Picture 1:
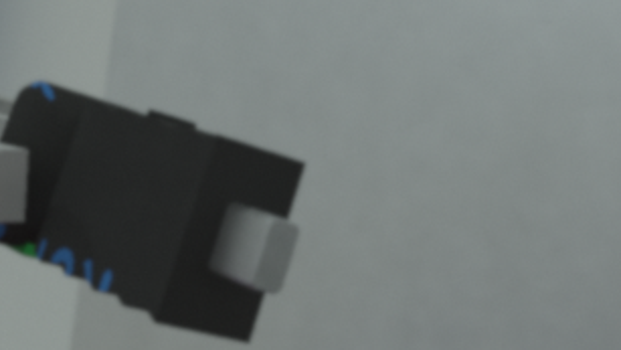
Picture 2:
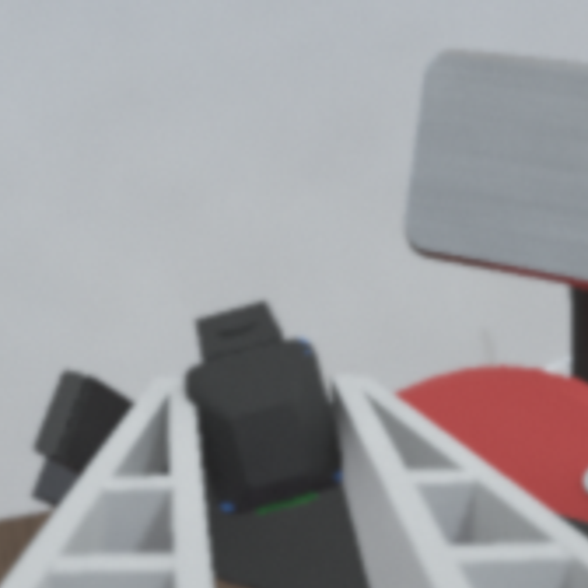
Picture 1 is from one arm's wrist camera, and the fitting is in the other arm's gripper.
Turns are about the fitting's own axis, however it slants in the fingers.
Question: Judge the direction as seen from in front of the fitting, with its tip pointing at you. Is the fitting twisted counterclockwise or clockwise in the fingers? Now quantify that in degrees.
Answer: 14.9 deg clockwise

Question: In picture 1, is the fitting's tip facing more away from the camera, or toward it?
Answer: Toward

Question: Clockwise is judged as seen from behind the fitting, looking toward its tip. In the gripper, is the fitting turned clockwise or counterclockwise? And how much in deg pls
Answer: 14.9 deg counterclockwise

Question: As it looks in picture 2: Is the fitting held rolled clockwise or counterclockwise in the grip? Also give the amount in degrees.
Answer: 14.9 deg counterclockwise

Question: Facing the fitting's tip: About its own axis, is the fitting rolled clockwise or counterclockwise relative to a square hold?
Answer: Clockwise
